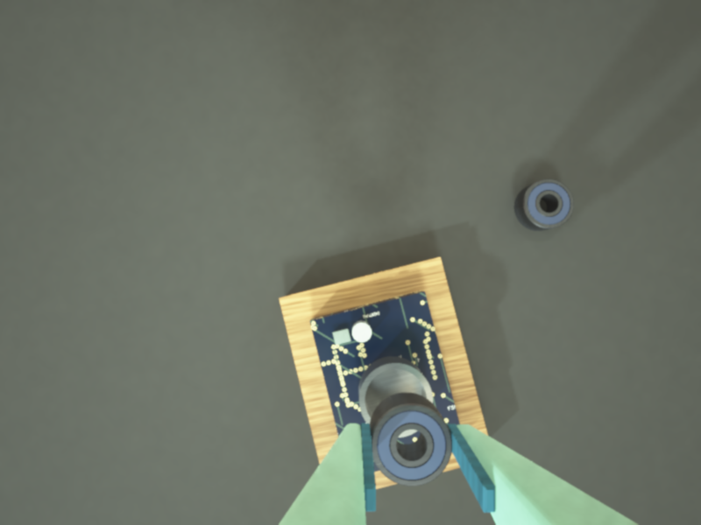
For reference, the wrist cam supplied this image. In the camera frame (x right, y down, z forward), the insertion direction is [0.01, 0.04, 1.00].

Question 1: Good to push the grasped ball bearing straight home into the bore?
Yes. It's lined up and straight, so push it straight in.
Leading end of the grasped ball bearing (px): (406, 429)
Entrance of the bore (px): (395, 400)
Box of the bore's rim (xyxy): [365, 369, 426, 431]
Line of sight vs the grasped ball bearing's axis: 26 degrees
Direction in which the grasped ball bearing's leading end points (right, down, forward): [0.00, 0.03, 1.00]
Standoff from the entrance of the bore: 18.1 mm
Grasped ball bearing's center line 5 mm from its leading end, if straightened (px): (410, 440)
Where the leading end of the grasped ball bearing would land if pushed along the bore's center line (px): (396, 399)
